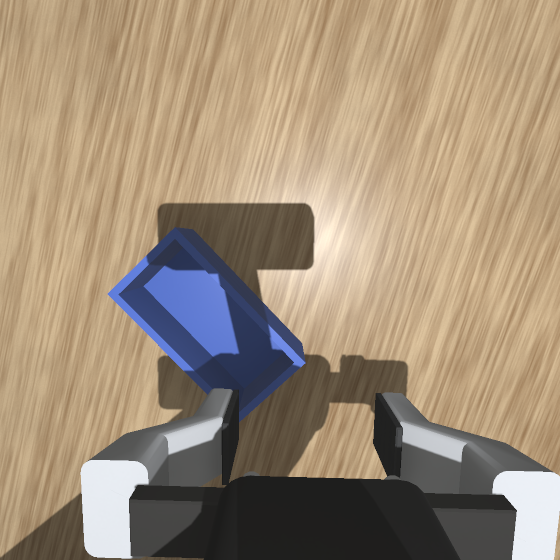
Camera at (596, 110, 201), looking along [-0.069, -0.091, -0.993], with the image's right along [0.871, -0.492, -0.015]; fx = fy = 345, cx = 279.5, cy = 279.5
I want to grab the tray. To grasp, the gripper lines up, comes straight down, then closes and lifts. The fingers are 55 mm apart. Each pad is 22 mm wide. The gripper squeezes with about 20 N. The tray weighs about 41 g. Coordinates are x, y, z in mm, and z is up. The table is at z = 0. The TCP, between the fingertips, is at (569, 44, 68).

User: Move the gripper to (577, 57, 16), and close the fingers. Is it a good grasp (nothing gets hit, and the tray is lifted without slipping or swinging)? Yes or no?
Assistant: Yes

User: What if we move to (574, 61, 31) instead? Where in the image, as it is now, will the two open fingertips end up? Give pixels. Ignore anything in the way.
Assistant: (241, 346) and (349, 349)

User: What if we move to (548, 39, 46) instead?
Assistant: (213, 421) and (329, 424)

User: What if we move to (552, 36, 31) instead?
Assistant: (228, 405) and (334, 408)

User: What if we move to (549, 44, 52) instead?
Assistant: (206, 417) and (326, 420)
